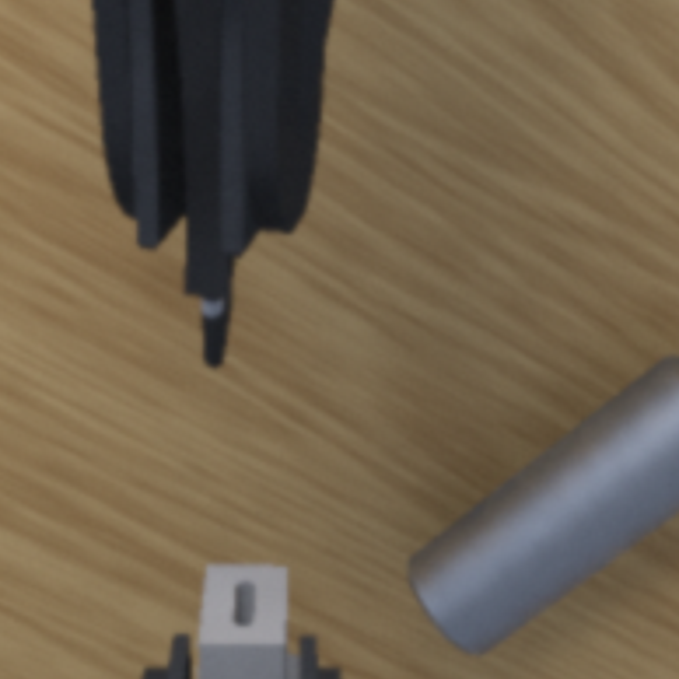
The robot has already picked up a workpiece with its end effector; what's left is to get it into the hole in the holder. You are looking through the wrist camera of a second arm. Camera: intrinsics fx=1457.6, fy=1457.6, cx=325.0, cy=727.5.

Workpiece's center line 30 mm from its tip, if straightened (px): [206, 12]
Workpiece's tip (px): [218, 336]
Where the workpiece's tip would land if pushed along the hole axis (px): [227, 605]

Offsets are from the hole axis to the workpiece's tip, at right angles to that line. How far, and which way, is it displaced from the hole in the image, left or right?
1.9 mm left

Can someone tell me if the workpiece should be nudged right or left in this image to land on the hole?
It should be nudged right.
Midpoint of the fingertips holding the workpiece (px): [220, 216]

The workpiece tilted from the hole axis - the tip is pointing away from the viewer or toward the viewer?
Away
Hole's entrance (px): [244, 603]
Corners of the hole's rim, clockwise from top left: [235, 581], [256, 581], [253, 626], [232, 626]
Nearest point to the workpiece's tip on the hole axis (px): [237, 334]
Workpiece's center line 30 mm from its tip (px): [208, 70]

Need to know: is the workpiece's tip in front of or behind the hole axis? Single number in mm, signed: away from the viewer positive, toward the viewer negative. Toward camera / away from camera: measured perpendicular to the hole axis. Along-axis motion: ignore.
-0.3
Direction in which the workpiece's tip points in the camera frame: [-0.03, 0.51, 0.86]
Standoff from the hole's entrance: 32.1 mm
